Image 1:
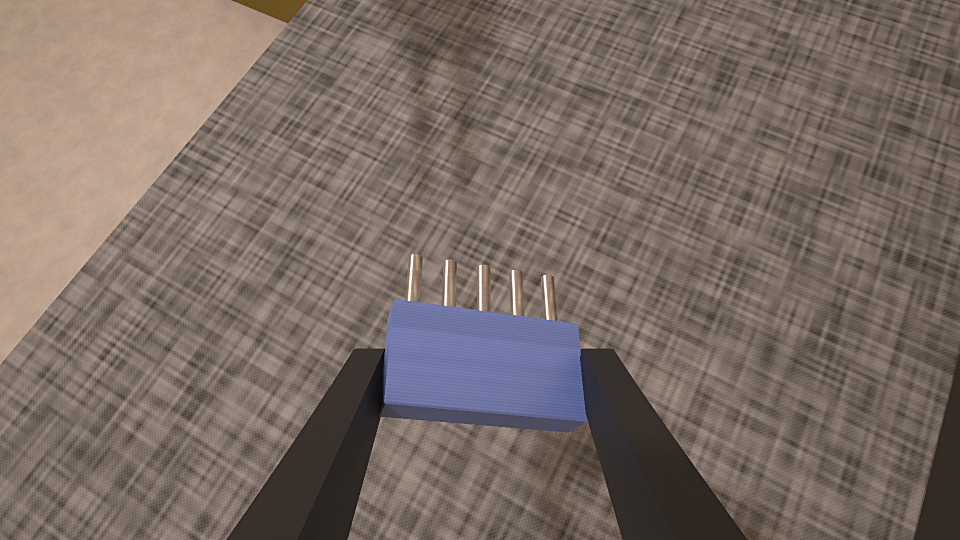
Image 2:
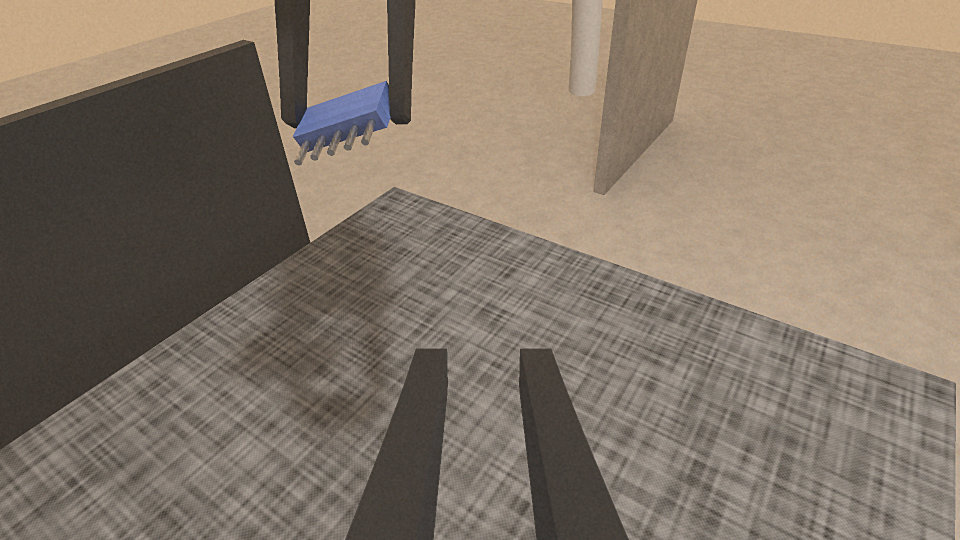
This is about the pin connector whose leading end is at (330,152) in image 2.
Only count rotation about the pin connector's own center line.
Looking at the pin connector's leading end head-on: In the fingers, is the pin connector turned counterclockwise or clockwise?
Counterclockwise
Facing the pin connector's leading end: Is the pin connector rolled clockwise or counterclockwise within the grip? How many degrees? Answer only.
Counterclockwise, 16 degrees
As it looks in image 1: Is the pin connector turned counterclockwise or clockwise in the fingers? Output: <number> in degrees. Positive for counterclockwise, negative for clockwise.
-16
